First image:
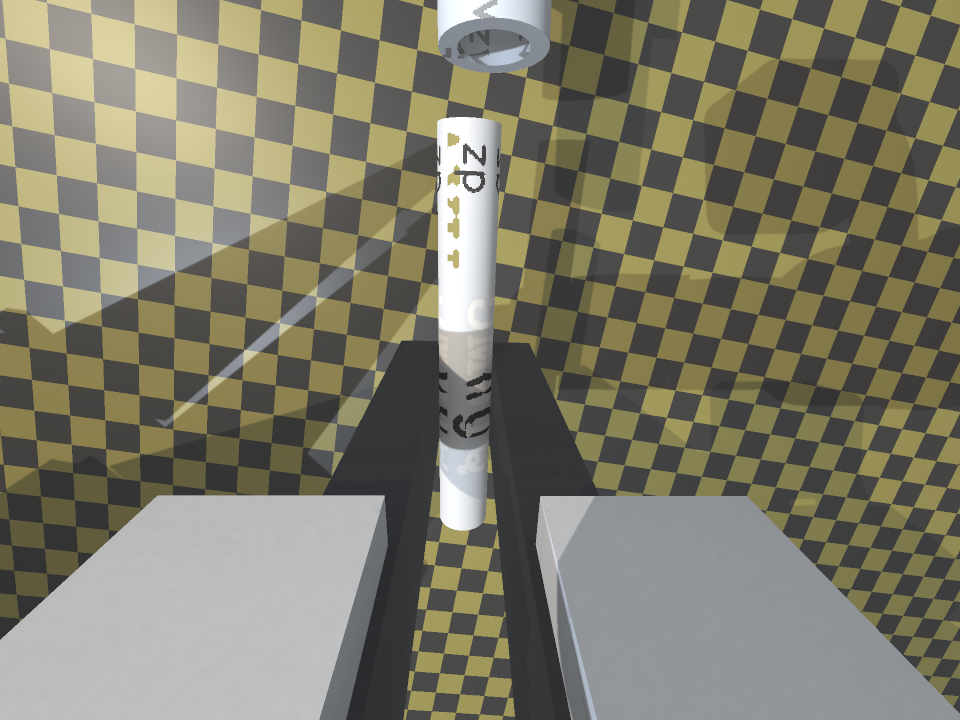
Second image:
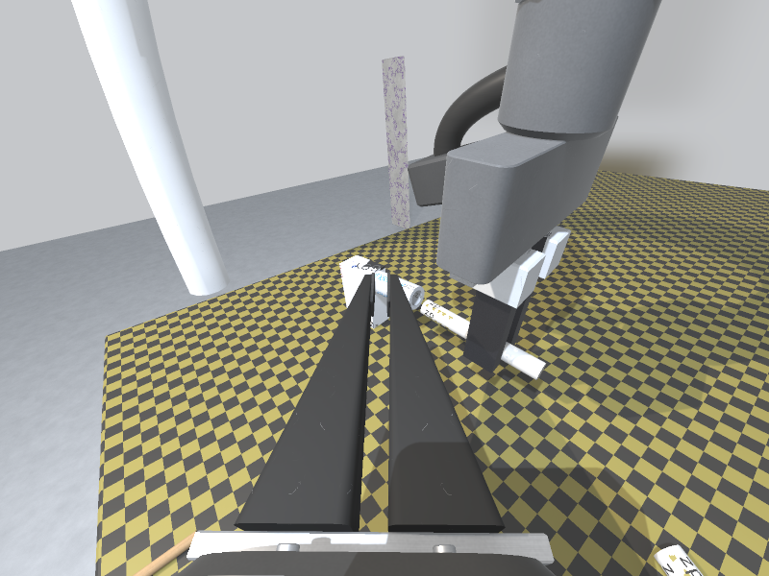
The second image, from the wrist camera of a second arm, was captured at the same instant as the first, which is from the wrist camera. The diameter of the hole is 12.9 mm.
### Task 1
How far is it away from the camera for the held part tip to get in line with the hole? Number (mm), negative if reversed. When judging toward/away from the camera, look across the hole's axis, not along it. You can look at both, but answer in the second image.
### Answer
2.6
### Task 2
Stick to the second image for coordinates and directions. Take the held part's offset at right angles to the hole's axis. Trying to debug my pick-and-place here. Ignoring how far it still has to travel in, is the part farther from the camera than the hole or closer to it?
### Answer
Closer
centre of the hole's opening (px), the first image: (493, 48)
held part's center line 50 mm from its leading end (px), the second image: (484, 339)
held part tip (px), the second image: (425, 306)
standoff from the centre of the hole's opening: 11.7 mm
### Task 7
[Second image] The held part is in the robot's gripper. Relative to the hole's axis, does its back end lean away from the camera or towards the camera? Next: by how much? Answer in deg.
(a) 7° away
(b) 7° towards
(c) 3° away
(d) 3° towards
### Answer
c
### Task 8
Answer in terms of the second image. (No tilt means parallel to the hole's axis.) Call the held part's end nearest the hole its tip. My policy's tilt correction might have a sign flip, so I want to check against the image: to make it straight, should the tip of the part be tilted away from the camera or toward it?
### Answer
The tip should be tilted away from the camera.
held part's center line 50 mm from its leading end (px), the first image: (465, 375)
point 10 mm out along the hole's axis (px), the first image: (493, 112)
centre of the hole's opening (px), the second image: (416, 298)
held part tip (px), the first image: (469, 124)
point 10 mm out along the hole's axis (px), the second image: (427, 302)
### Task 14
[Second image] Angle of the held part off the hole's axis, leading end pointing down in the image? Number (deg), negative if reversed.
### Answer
-5
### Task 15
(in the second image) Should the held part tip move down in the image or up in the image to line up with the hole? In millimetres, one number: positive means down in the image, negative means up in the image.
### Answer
-3.5
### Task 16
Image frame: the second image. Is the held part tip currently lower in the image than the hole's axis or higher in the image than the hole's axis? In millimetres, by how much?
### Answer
lower, 3.5 mm
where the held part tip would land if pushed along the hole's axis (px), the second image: (413, 301)
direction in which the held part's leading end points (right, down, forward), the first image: [0.03, -0.93, -0.35]
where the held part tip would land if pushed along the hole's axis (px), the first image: (469, 50)
